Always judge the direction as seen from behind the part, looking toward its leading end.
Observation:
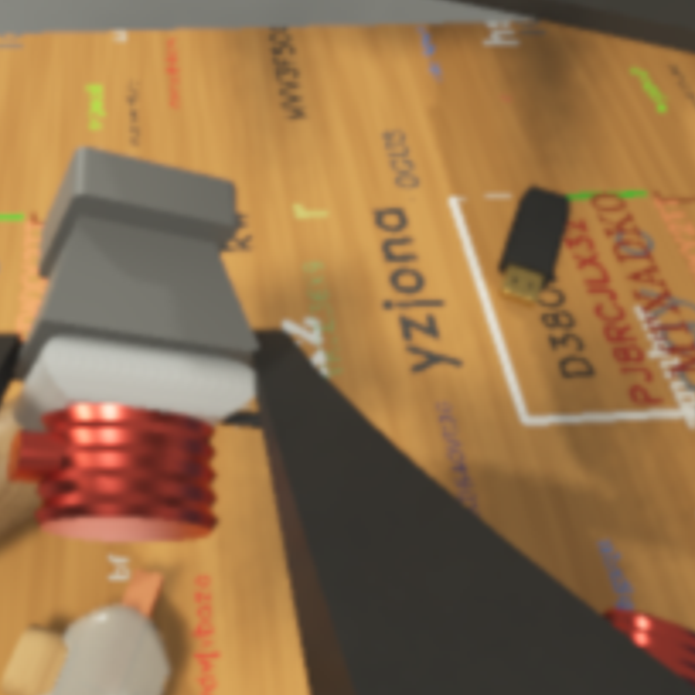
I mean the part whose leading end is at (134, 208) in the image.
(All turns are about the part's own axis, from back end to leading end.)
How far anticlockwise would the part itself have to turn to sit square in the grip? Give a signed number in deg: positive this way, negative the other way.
22
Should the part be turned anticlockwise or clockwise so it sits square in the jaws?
anticlockwise
